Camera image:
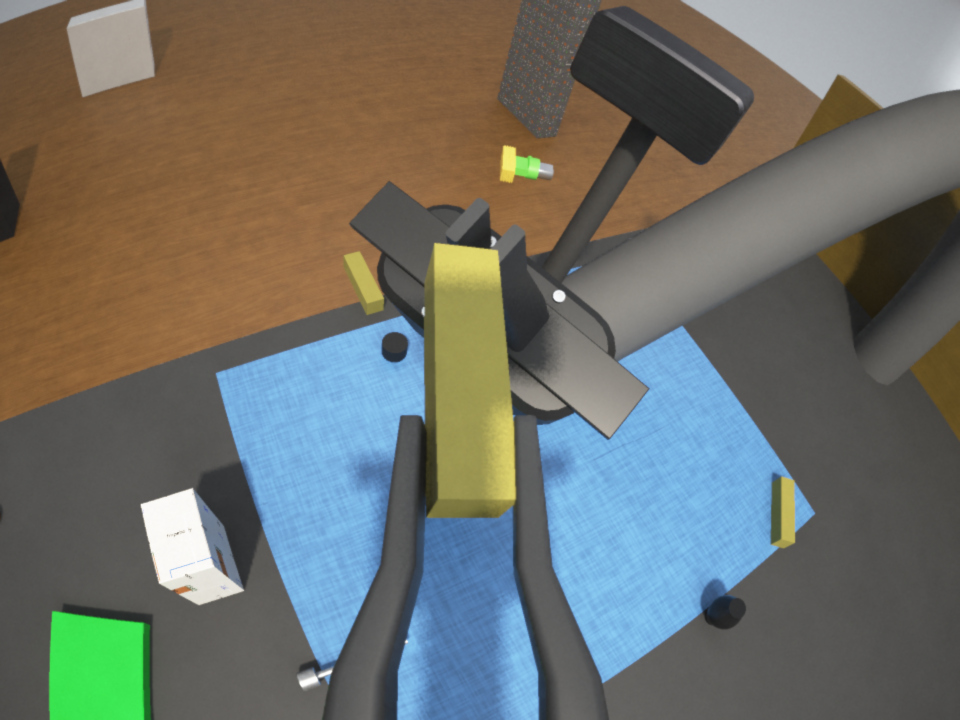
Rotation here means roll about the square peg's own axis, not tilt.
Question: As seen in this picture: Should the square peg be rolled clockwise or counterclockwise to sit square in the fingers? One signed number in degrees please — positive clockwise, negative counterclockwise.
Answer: -14
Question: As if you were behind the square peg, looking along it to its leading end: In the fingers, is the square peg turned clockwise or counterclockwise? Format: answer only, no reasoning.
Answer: Clockwise
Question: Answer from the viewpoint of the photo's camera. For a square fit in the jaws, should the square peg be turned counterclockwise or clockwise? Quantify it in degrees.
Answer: 14° counterclockwise
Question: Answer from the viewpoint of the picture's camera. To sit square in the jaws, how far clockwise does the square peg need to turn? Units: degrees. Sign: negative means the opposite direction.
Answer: -14
